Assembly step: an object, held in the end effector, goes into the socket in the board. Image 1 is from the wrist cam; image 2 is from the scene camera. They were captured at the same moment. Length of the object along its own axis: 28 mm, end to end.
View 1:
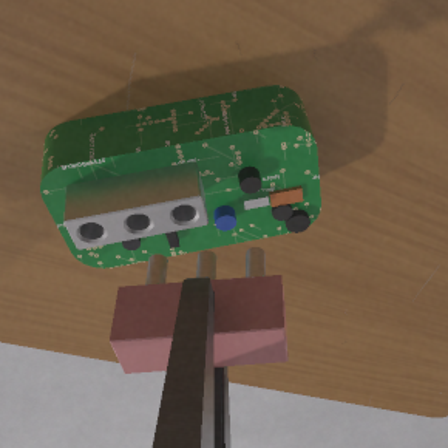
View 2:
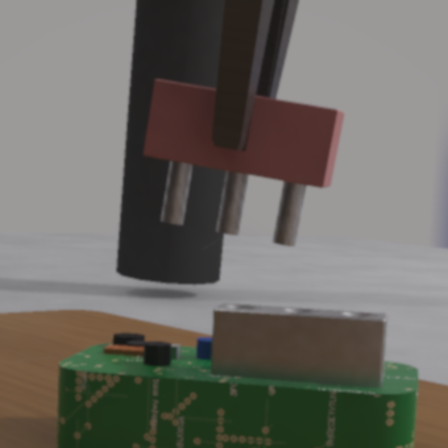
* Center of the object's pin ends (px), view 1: [207, 257]
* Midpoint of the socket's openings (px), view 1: [138, 224]
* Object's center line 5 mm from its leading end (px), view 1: [206, 272]
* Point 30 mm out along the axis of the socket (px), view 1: [142, 316]
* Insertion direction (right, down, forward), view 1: [-0.20, -0.75, 0.64]
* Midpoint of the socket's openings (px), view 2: [301, 310]
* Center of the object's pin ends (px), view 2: [227, 233]
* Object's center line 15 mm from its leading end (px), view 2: [239, 160]
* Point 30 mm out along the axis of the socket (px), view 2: [309, 162]
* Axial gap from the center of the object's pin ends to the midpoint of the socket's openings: 15.0 mm
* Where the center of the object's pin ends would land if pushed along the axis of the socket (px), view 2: [223, 305]
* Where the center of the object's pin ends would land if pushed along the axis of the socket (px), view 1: [201, 214]
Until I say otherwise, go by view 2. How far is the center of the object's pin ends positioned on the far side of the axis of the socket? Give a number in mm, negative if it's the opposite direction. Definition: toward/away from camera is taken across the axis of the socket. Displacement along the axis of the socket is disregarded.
+3.1
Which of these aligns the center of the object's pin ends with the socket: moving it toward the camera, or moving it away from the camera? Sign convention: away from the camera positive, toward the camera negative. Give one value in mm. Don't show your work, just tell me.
-3.1
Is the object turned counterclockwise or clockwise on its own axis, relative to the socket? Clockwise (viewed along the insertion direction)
Clockwise
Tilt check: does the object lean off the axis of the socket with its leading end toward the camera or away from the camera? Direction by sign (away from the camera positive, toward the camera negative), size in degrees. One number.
+3
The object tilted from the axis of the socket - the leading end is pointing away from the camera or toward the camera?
Away
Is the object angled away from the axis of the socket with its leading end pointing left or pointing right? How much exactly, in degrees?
Left, 7 degrees
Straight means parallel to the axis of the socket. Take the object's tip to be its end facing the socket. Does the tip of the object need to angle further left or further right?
Further right
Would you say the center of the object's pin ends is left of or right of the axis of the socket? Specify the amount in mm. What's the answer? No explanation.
Left, 16.0 mm
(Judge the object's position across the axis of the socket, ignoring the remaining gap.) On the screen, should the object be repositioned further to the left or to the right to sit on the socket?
It should be repositioned further to the right.
